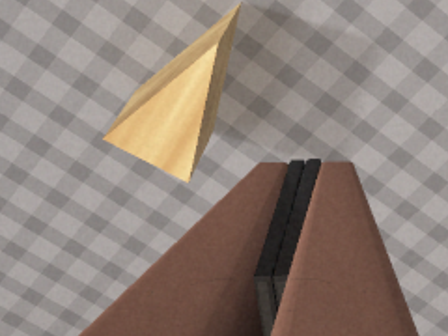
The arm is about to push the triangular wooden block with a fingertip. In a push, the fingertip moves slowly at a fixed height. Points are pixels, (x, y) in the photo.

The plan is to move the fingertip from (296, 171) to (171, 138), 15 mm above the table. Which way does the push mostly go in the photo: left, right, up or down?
left

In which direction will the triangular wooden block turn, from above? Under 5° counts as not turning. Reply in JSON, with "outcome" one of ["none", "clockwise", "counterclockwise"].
{"outcome": "clockwise"}
